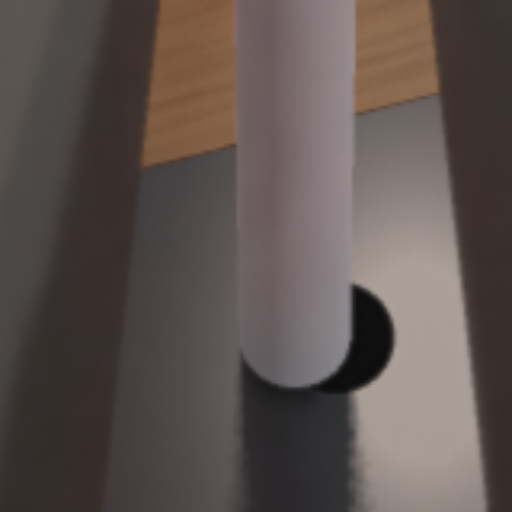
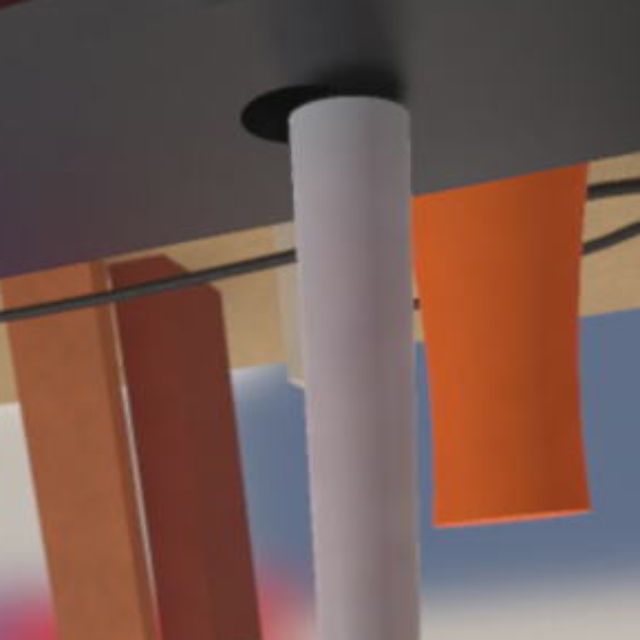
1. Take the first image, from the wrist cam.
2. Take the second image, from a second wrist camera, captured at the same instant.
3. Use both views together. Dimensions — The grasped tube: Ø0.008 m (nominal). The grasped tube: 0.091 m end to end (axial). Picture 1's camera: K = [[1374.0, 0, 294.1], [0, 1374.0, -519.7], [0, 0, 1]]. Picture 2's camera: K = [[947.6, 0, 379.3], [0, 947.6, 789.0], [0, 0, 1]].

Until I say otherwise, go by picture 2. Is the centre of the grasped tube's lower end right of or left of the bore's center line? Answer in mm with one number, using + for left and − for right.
-3

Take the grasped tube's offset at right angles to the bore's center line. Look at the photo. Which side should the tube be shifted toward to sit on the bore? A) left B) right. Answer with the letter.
A

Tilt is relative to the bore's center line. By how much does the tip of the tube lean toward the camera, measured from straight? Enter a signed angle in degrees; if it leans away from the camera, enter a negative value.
6°

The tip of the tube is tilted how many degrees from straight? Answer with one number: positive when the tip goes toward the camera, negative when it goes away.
+6°

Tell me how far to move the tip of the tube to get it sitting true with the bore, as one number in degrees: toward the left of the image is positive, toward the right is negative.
3°

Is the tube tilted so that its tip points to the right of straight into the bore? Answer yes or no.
yes

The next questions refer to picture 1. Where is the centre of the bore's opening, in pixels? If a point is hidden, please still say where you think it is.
(337, 335)

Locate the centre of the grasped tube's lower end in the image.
(294, 334)

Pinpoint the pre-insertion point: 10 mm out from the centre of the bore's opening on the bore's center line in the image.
(331, 241)

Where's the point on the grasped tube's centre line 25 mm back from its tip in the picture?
(294, 53)

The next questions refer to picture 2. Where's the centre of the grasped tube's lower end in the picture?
(349, 119)

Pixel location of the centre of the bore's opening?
(302, 115)

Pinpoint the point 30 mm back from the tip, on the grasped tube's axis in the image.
(367, 578)

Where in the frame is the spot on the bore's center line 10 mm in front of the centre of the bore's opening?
(318, 279)

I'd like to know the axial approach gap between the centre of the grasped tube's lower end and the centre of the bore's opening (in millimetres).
1 mm

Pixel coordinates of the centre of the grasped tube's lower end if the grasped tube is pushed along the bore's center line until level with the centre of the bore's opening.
(348, 109)

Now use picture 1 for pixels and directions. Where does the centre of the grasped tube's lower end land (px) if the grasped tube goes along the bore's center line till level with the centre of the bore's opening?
(295, 339)

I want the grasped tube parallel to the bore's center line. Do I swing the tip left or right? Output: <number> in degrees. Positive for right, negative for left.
+4

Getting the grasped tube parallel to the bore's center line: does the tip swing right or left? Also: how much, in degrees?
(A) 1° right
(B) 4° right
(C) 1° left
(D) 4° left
B
